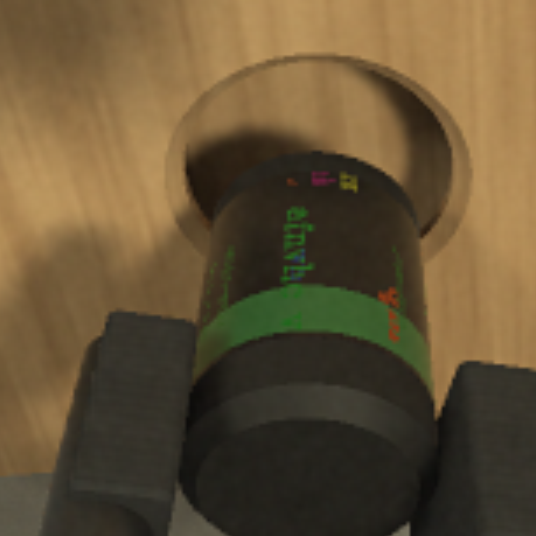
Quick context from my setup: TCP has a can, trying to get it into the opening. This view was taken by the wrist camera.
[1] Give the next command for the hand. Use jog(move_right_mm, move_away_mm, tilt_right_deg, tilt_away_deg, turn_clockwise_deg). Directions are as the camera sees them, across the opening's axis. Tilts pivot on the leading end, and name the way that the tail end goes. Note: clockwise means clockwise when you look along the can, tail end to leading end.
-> jog(0.2, -3.6, 0, 0, 0)
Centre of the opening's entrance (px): (318, 185)
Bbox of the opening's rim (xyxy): [181, 69, 454, 286]
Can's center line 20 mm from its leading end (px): (312, 349)
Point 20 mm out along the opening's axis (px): (316, 305)
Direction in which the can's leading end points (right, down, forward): [-0.01, -0.58, 0.82]
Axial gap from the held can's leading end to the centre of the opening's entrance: 2.6 mm
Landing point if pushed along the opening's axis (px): (316, 209)
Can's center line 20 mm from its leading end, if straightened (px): (313, 349)
